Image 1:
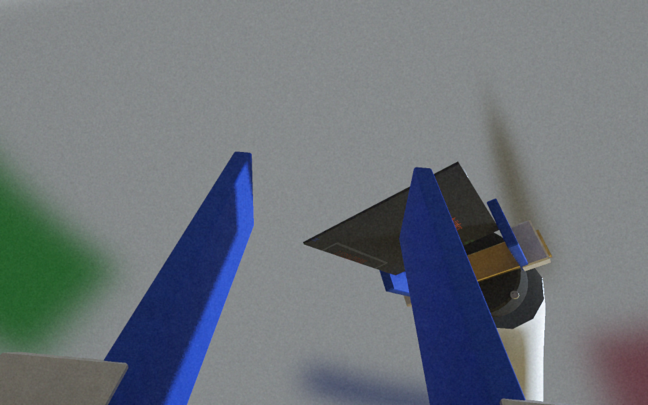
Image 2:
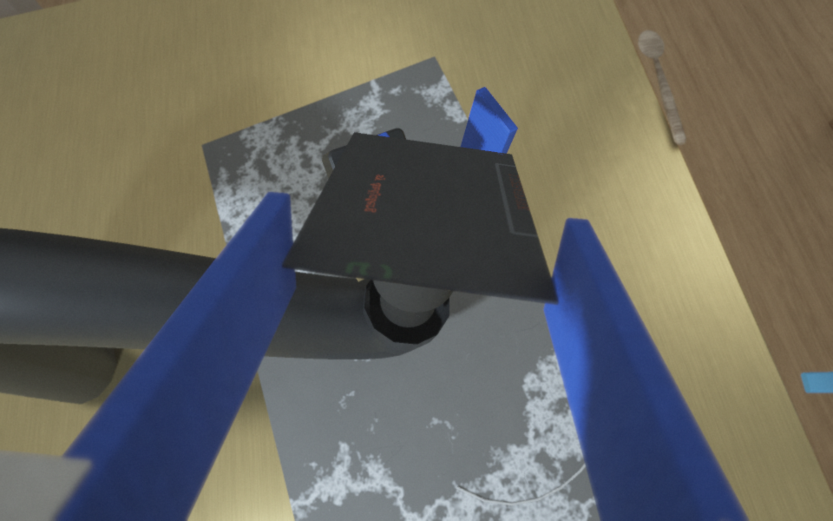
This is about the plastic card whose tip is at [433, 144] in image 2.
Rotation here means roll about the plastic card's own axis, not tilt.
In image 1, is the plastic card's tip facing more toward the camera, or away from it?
Toward
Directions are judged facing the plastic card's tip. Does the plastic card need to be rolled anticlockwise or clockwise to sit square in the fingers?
Clockwise
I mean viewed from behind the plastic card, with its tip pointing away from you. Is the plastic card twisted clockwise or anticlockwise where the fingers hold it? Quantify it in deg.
3° clockwise
